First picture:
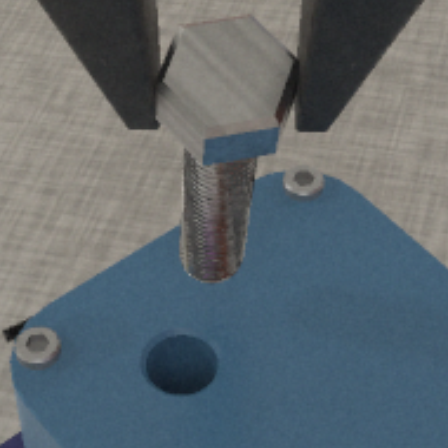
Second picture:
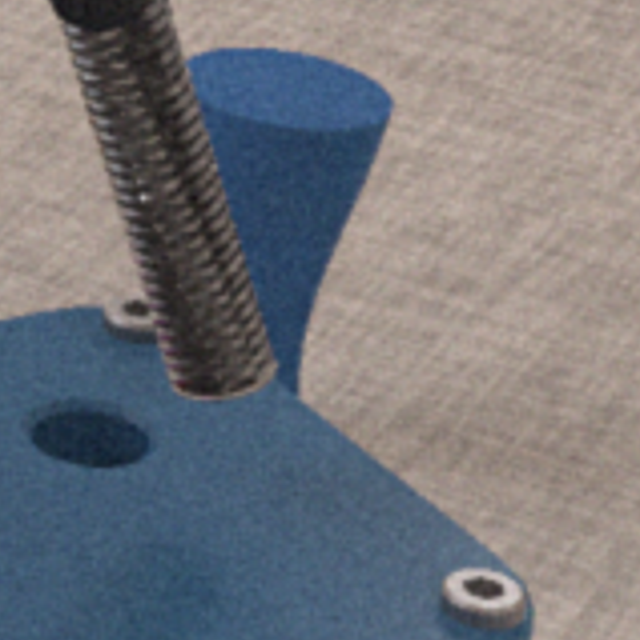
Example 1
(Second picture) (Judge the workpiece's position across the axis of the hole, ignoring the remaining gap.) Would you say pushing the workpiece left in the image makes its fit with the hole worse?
No
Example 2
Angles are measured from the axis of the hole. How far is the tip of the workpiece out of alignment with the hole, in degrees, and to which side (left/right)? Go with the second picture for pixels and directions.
17 degrees, right
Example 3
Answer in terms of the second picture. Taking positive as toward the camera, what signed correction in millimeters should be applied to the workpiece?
-4.4 mm
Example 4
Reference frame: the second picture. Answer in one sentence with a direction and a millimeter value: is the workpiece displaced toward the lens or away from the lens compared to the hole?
It is displaced 4.4 mm toward the lens.
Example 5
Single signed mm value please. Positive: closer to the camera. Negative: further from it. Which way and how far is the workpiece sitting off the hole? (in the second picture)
4.4
